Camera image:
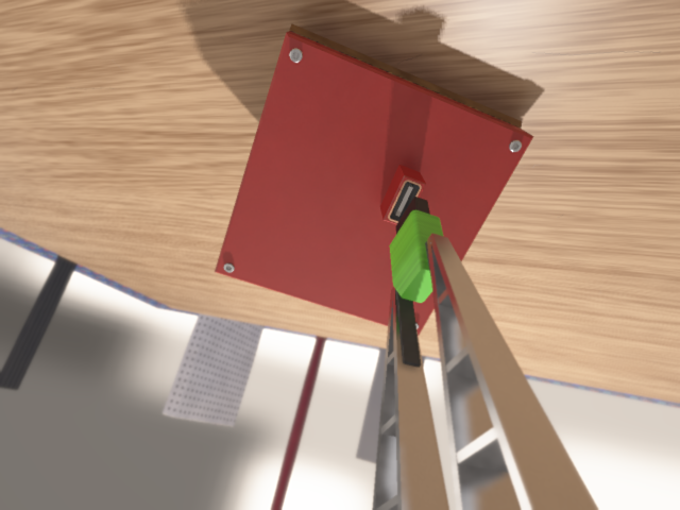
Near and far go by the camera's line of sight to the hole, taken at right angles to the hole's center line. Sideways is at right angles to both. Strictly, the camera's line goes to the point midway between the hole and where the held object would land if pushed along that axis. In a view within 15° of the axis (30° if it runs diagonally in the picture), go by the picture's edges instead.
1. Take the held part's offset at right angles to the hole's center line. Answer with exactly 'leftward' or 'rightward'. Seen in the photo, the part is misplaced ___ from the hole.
rightward

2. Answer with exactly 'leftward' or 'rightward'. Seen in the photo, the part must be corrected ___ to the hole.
leftward

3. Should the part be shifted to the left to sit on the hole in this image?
Yes

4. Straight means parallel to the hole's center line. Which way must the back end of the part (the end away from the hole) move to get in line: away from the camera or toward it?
Toward it

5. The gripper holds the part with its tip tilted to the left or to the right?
The tip is tilted to the right.
